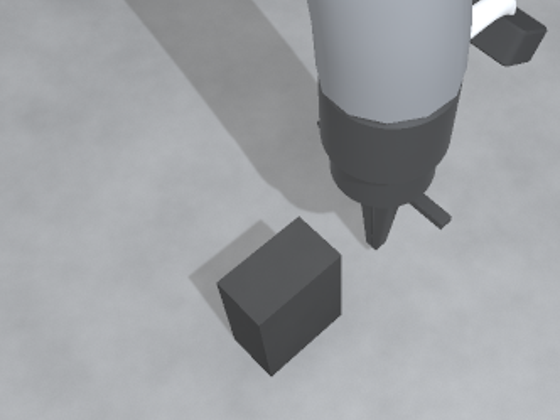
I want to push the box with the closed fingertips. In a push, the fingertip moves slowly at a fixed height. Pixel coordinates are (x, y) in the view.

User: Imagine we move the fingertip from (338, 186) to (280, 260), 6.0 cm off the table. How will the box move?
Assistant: It slides, and turns counterclockwise by about 10° (seen from above).
